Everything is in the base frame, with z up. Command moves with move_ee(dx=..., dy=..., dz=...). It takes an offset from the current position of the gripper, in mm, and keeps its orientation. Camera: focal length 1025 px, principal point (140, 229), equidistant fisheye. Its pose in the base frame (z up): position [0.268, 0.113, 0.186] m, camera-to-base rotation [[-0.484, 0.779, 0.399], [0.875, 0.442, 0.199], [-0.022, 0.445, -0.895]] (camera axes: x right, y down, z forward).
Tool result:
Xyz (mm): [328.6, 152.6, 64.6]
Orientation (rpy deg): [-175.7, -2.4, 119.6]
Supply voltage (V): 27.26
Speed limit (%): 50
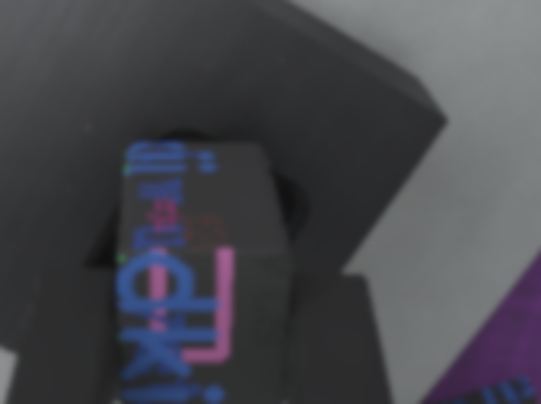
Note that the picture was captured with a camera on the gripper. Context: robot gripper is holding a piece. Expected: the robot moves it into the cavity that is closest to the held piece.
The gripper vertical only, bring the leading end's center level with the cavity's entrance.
move_ee(dx=0.0, dy=0.0, dz=-6.5)
